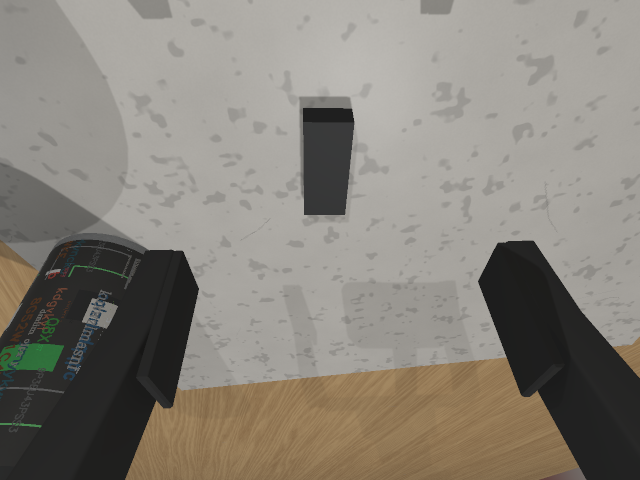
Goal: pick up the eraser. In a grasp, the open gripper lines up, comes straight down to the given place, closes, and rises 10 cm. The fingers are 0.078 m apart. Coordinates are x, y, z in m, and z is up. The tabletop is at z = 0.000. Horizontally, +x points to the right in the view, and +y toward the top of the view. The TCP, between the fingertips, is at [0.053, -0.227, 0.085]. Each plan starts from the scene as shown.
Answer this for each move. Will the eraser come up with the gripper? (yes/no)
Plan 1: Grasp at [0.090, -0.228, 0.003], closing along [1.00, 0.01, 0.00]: no
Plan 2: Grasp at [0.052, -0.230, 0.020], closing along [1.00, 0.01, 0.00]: no
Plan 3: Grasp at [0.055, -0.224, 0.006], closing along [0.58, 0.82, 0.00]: no
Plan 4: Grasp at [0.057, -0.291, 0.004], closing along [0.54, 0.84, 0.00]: no
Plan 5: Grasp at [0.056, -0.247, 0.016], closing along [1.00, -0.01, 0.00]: no
